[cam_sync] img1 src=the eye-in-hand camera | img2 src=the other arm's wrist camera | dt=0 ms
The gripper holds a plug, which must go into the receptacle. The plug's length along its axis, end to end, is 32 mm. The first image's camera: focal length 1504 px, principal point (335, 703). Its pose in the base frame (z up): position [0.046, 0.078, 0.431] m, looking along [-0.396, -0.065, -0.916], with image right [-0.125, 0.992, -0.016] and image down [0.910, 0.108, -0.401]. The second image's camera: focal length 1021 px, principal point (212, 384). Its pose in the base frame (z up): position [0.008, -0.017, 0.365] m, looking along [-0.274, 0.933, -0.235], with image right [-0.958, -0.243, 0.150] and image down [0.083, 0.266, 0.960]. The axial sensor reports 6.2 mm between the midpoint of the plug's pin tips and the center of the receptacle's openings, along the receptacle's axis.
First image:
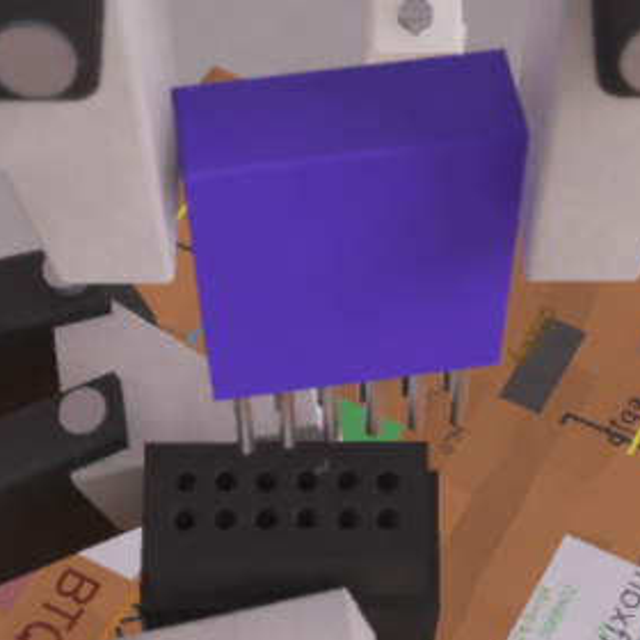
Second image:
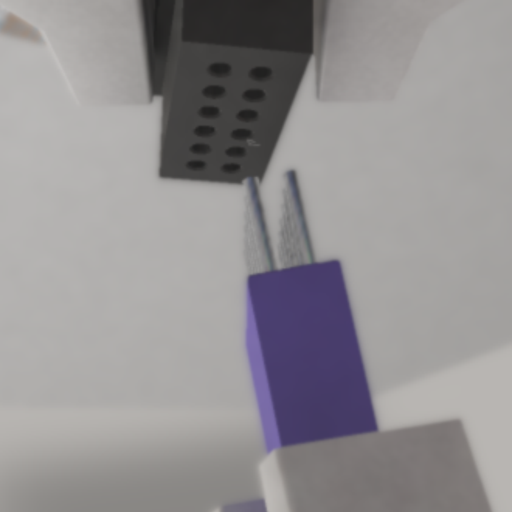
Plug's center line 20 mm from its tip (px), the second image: (310, 416)
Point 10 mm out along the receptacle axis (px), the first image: (280, 453)
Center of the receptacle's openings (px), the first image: (285, 499)
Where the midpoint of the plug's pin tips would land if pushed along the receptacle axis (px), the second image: (268, 155)
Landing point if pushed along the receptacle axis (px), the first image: (348, 445)
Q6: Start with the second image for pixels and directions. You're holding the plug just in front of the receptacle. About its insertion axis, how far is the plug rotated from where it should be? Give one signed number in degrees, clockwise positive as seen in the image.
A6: -9°
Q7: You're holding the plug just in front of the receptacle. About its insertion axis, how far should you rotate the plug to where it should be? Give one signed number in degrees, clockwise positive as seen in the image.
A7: +9°
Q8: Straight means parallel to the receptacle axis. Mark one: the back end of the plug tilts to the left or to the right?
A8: right
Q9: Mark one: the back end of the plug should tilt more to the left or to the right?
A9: left
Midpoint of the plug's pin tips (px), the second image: (267, 214)
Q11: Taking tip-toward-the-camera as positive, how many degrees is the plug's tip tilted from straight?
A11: 2 degrees
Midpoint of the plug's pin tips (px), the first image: (348, 415)
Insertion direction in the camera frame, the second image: [0.03, -0.97, 0.25]
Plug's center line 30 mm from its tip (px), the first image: (348, 136)
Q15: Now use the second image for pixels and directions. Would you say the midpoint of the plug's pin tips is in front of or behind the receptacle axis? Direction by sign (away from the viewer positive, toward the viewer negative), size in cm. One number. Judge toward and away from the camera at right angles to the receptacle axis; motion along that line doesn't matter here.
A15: 0.6
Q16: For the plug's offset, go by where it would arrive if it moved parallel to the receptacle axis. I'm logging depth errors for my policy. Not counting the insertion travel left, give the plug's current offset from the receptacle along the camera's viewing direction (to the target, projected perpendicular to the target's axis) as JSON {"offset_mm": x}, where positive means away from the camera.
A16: {"offset_mm": 6}
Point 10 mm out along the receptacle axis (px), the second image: (223, 225)
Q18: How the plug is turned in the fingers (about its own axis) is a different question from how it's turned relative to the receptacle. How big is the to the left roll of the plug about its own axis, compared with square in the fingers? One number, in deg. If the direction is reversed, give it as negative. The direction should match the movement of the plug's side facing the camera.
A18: 9
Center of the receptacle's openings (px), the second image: (226, 123)
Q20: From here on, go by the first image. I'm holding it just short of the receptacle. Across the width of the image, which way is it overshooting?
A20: To the right.
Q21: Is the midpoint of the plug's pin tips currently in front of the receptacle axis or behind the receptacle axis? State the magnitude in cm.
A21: Behind, 0.5 cm
